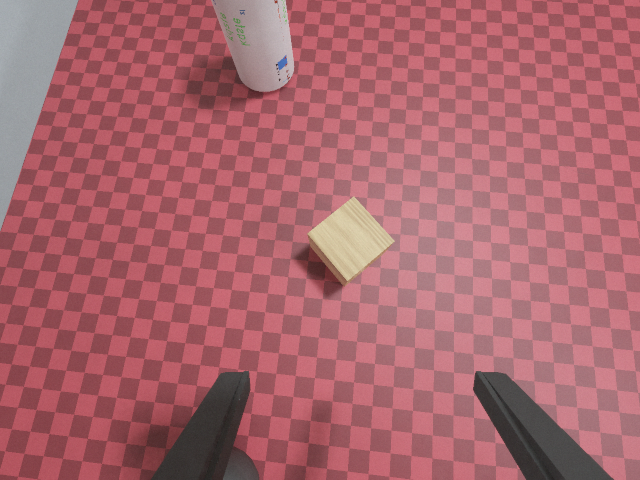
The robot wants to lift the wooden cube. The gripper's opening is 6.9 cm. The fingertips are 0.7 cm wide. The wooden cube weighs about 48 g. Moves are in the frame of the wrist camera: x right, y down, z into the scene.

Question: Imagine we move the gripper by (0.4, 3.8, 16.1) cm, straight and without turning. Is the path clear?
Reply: No

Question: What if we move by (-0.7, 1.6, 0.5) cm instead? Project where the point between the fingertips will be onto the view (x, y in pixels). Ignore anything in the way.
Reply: (338, 422)

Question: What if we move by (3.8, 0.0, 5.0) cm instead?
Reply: (430, 333)
